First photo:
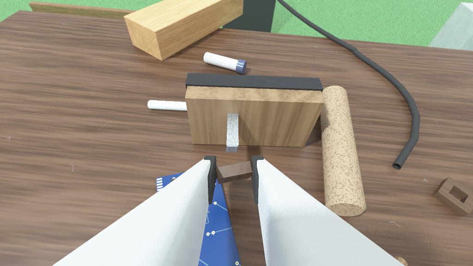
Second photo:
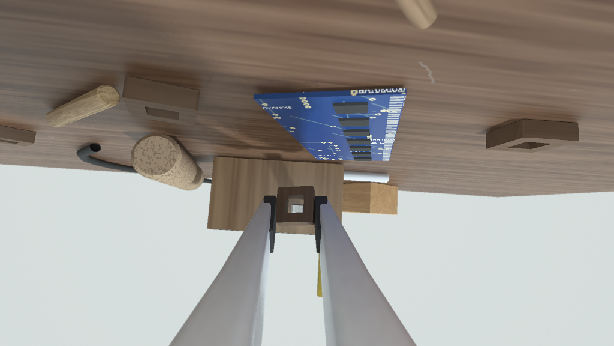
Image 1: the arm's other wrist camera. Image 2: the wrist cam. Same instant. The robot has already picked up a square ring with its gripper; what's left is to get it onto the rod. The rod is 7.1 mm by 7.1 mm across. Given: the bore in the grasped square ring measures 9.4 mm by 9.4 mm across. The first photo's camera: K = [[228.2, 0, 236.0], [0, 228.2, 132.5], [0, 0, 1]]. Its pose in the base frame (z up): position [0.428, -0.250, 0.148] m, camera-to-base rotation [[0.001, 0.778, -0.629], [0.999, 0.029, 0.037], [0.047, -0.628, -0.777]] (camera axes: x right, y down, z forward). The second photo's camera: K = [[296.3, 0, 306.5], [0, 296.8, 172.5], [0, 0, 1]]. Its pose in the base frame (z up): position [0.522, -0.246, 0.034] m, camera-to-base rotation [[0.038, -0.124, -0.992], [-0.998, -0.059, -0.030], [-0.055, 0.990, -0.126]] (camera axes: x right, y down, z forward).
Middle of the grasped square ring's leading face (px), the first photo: (232, 167)
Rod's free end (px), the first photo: (232, 149)
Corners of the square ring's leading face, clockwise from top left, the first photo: (214, 167), (250, 160), (247, 167), (216, 173)
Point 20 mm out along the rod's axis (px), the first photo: (231, 179)
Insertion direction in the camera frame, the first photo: [0.00, -0.78, 0.63]
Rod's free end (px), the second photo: (297, 210)
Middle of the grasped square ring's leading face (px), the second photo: (297, 208)
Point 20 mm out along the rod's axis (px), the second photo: (297, 210)
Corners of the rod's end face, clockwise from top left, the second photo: (292, 205), (302, 205), (301, 215), (292, 215)
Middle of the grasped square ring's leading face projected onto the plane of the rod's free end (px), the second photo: (296, 208)
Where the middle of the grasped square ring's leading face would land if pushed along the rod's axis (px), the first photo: (232, 150)

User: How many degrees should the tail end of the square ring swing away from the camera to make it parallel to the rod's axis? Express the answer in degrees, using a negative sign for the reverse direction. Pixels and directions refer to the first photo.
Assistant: -19

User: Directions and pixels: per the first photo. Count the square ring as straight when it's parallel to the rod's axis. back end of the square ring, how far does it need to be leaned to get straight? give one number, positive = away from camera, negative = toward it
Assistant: -19°

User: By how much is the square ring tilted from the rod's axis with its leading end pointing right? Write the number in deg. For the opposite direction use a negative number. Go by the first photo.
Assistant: -12

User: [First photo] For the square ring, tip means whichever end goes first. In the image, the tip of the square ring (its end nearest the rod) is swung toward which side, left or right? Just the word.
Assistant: left

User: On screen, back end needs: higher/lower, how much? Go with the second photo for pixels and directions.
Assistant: Lower, 19°
